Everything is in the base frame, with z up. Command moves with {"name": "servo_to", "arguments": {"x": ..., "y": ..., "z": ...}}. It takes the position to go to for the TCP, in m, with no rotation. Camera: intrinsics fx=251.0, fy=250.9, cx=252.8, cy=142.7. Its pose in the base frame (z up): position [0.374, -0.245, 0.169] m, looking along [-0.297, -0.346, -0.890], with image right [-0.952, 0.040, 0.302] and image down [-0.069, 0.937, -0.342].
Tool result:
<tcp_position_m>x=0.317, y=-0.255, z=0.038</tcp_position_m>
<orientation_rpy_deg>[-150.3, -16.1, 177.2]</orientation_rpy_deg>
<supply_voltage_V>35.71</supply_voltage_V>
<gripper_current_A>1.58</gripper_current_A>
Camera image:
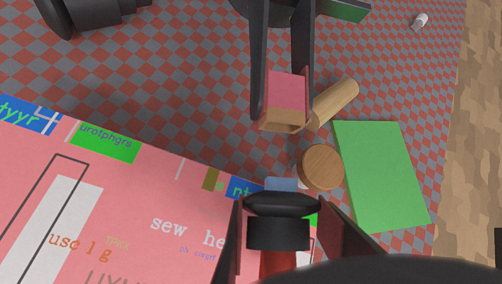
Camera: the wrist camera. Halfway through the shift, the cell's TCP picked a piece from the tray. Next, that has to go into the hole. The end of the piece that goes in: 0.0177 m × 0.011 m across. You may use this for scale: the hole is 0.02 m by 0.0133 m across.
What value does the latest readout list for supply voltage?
35.71 V
